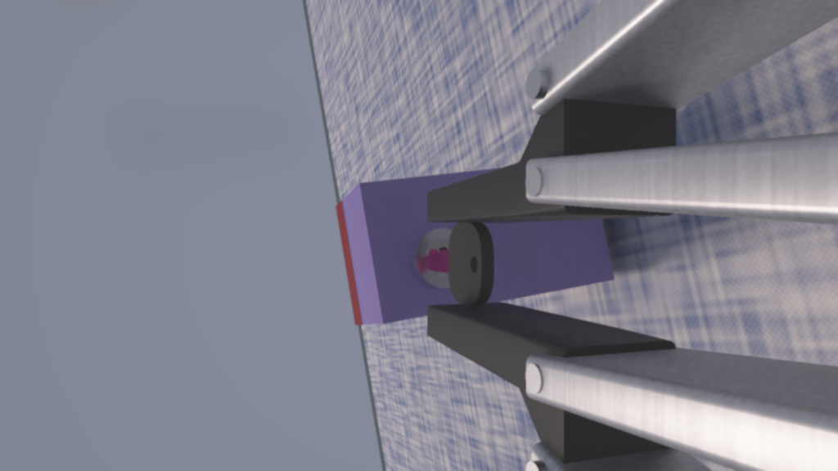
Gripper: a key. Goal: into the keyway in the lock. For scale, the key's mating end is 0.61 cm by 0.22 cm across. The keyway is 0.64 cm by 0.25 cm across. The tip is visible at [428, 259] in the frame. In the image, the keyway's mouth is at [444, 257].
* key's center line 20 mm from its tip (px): [455, 261]
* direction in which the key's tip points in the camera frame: [-0.33, 0.00, 0.94]
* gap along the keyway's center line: 2 mm
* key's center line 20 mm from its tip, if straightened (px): [453, 250]
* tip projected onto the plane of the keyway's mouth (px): [426, 259]
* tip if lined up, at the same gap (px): [446, 257]
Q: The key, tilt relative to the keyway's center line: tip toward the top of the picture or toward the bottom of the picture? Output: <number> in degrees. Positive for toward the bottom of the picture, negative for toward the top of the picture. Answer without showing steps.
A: -8
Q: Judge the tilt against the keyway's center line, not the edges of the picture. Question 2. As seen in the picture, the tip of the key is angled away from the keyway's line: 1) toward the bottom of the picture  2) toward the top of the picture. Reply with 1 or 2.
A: 2
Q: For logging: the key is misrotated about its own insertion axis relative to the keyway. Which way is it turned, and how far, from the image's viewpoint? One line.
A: clockwise 8 degrees
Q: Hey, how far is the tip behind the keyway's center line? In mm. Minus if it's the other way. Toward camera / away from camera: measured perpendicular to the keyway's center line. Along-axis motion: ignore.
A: -6
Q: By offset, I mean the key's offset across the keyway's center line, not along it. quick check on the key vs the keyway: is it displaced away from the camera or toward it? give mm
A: toward the camera, 6 mm
